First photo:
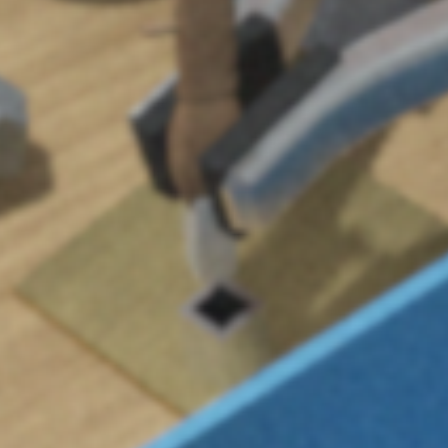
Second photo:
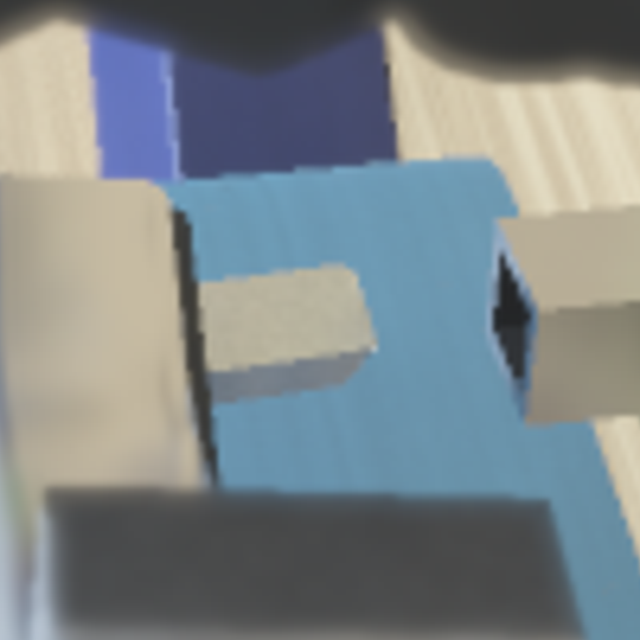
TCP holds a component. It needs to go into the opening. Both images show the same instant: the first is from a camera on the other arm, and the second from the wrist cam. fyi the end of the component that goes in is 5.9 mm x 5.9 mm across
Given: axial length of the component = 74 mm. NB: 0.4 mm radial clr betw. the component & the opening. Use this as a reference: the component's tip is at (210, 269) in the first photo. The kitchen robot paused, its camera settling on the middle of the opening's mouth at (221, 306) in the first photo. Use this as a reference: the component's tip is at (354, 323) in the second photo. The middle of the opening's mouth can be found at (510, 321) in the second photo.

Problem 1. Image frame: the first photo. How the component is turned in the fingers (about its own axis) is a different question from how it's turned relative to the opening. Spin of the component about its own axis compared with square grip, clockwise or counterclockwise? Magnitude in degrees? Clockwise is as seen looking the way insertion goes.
Can't tell exactly from this view: somewhere between 52 degrees clockwise and 19 degrees clockwise. I'd look again from closer, or from another side.
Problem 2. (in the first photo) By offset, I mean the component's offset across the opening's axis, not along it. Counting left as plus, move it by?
-0.9 mm
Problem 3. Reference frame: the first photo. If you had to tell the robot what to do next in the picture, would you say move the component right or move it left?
I'd say move it right.
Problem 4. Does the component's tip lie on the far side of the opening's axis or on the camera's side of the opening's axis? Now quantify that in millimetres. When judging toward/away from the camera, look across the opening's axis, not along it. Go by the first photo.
0.9 mm to the camera's side
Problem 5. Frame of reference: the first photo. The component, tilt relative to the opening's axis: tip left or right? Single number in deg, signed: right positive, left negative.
-4
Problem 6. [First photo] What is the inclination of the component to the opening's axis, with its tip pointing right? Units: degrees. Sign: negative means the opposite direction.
-4
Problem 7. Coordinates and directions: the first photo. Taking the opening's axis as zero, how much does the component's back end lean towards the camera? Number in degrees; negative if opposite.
-9
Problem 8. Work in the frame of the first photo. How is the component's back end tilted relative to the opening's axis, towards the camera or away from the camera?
away
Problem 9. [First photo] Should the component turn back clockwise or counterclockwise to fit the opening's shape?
counterclockwise
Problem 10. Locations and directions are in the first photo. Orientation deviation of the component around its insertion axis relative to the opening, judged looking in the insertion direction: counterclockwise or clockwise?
clockwise
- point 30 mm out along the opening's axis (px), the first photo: (206, 169)
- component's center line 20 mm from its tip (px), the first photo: (208, 159)
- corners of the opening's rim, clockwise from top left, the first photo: (189, 309), (220, 282), (252, 304), (222, 331)
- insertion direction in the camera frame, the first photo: [0.02, 0.74, 0.67]
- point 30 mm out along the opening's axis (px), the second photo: (45, 366)
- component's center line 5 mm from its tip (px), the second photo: (282, 333)
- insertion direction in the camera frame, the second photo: [0.99, -0.07, 0.15]
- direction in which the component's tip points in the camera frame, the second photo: [0.94, -0.09, 0.32]
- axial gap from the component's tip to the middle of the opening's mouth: 9.9 mm
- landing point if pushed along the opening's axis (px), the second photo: (505, 309)
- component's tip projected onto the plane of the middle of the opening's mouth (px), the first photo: (215, 312)
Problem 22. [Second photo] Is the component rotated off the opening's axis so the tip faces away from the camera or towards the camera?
away
